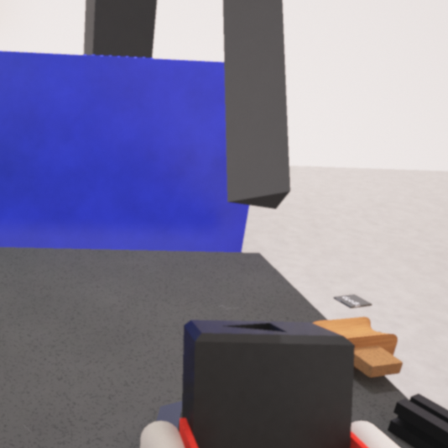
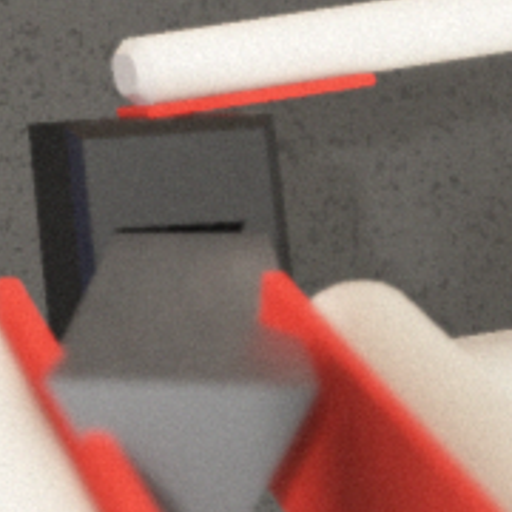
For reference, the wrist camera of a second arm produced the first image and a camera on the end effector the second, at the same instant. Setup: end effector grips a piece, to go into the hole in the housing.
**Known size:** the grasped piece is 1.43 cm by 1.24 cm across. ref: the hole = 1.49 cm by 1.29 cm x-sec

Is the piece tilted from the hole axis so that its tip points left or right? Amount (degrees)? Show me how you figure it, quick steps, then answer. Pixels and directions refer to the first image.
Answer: Tip at (264, 201)
30 mm back along its center line: (260, 78)
If it were straight, that would be at (268, 67)
The difference has a component of 8.2 px left
At about 4.55 px/mm, that's 8.2 / 4.55 = 1.8 mm
Its back end leans asin(1.8 / 30) = 3° that way, so its tip points right
Answer: right, 3 deg

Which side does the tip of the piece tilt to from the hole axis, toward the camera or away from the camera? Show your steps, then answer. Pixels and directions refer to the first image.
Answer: If it were straight, the piece would be seen about 95° from end-on
It's seen about 106° from end-on
Its back end leans 106 - 95 = 11° away from the camera, so its tip points toward the camera
Answer: toward

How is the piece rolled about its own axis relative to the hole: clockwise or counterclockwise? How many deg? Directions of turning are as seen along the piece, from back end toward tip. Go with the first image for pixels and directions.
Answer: clockwise, 3 deg

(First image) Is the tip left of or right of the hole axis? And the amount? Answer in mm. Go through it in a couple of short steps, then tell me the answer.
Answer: Tip at (264, 201), hole at (258, 326)
Gap along the axis ≈ 28.5 mm
Pushed straight in, it lands at (260, 324)
Its miss has a component of 1.6 px right
Scale that way ≈ 4.58 px/mm
Offset = 1.6 / 4.58 = 0.3 mm
Answer: right, 0.3 mm

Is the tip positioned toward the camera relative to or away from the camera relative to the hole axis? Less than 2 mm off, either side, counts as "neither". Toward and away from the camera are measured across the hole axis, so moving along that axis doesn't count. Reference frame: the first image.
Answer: away

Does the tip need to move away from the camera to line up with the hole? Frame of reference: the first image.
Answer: no
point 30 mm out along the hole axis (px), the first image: (262, 192)
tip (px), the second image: (193, 275)
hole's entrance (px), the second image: (183, 262)
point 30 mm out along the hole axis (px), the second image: (244, 289)
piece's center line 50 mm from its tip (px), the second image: (188, 355)
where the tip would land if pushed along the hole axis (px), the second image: (143, 252)

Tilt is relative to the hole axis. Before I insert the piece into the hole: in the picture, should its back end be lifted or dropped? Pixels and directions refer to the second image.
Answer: Lifted

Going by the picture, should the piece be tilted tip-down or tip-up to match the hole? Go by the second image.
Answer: tip-down

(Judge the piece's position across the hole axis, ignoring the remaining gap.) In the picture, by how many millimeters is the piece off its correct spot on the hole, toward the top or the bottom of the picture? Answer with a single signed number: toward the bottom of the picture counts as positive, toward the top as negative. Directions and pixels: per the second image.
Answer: -1.1 mm
